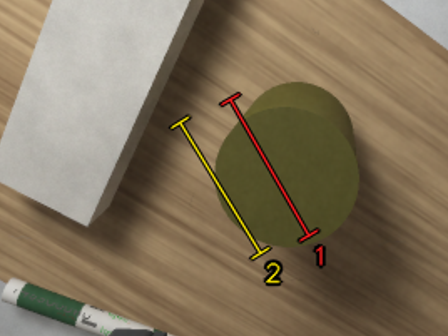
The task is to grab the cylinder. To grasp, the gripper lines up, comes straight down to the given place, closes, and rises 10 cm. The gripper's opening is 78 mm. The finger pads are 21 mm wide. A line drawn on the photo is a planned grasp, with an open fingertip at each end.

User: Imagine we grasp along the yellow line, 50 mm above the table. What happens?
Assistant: It slips out as the fingers close.
